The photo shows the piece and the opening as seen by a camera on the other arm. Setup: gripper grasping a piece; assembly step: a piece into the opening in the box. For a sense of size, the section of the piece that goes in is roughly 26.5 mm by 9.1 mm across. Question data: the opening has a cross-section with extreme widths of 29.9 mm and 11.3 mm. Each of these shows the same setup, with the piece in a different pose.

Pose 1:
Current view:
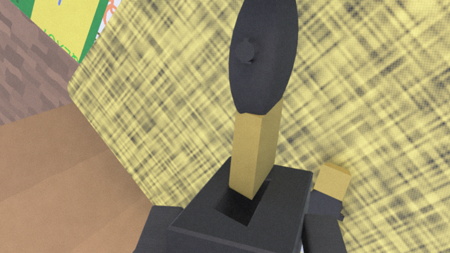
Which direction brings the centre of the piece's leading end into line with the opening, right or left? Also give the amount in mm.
left, 2 mm

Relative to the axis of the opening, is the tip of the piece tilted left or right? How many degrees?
left, 1°

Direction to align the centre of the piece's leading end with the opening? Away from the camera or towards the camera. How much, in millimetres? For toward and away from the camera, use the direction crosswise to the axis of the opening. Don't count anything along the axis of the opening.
towards, 11 mm

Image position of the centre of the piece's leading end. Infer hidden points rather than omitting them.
(251, 178)

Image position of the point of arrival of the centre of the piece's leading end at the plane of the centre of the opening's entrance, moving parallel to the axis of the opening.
(251, 180)

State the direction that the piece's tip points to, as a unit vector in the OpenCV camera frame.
[-0.08, 0.93, 0.36]

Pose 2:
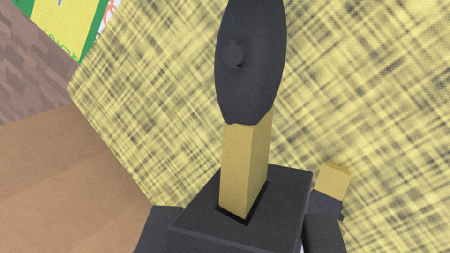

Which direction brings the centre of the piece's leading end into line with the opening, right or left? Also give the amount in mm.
0 mm

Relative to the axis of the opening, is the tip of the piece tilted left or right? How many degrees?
0°

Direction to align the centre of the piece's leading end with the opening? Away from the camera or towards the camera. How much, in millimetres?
0 mm

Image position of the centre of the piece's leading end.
(242, 195)

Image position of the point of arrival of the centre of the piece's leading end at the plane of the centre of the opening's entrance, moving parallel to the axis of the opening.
(242, 195)

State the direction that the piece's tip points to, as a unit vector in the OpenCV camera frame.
[-0.06, 0.95, 0.31]

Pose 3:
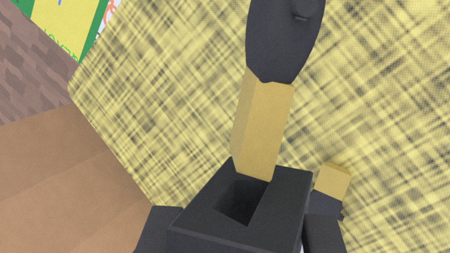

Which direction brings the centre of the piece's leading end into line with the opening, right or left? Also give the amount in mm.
0 mm

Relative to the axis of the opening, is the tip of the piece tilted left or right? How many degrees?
left, 8°

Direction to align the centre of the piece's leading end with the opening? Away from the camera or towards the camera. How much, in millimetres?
0 mm

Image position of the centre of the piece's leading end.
(246, 160)

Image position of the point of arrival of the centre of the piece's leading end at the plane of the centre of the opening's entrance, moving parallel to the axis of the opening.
(243, 196)

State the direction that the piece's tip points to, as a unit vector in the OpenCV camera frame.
[-0.20, 0.94, 0.29]
